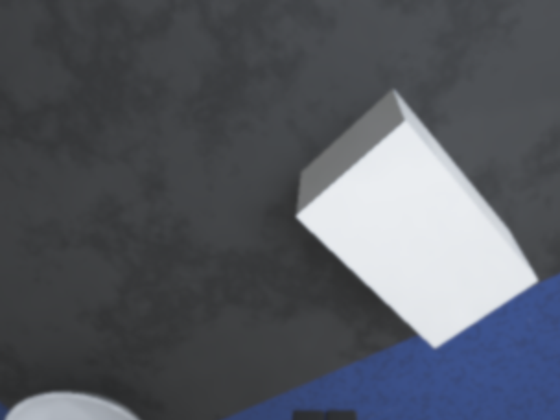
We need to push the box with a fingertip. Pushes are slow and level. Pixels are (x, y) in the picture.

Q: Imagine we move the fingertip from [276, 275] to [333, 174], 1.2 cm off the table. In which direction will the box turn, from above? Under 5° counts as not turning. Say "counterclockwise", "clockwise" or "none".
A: clockwise
